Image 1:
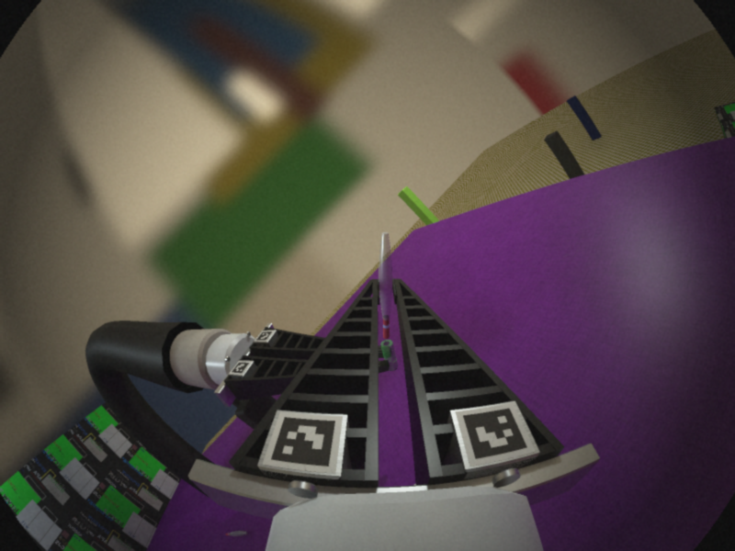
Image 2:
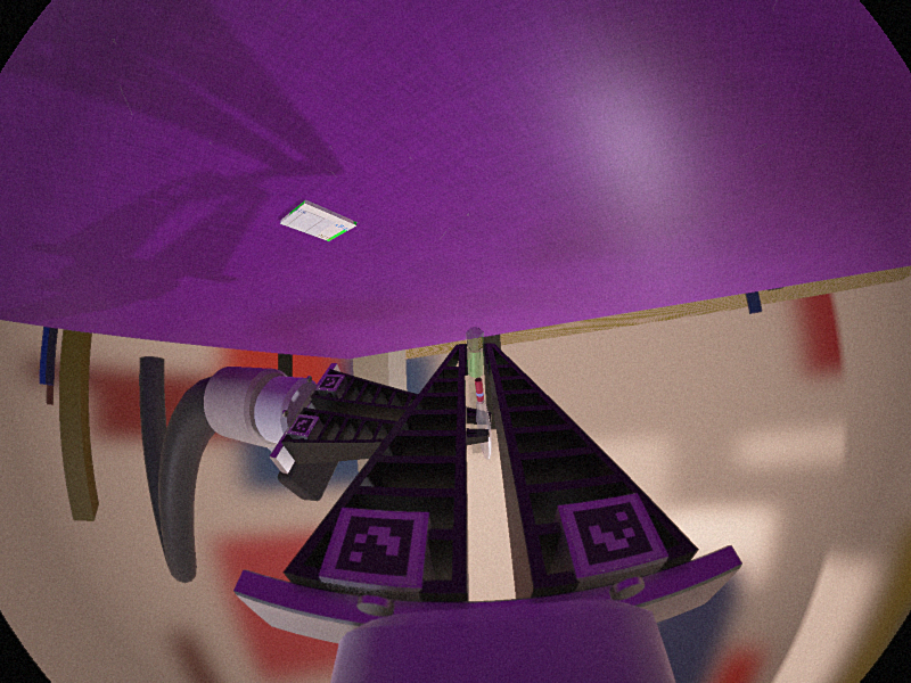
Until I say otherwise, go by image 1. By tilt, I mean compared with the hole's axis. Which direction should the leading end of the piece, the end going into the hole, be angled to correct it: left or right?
right
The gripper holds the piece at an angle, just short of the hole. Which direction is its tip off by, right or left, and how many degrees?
Left, 11 degrees
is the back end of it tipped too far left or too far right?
right
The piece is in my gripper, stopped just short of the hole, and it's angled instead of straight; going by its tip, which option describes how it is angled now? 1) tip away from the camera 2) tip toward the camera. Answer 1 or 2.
2
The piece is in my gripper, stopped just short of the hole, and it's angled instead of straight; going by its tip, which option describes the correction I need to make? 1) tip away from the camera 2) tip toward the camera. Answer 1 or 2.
1
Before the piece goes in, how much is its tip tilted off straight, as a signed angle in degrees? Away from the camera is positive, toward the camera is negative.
-2°
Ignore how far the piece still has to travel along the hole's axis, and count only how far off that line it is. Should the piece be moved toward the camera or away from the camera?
toward the camera
